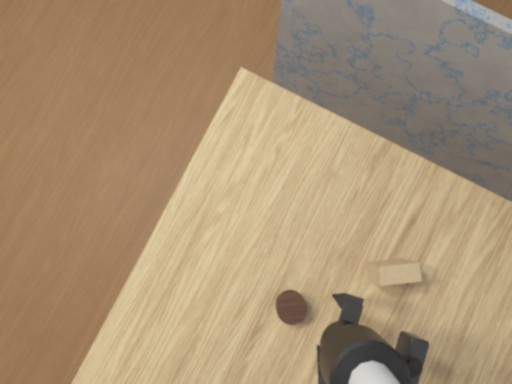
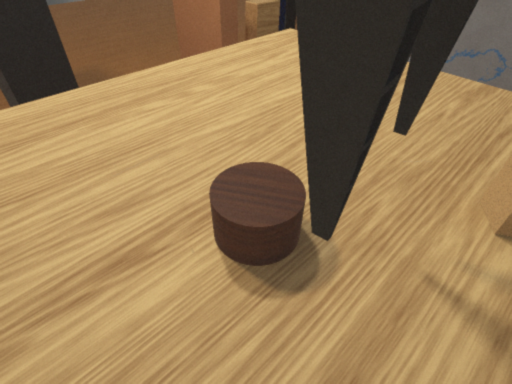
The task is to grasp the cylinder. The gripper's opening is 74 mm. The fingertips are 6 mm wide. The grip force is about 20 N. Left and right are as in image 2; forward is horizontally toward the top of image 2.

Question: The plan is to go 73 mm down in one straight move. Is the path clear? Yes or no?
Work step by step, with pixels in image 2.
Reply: Path of the gripper's tip: (368, 173) to (334, 278)
Height above the table: 61 mm to -12 mm
After 61 mm, a finger hits the table at (305, 328).
Answer: No
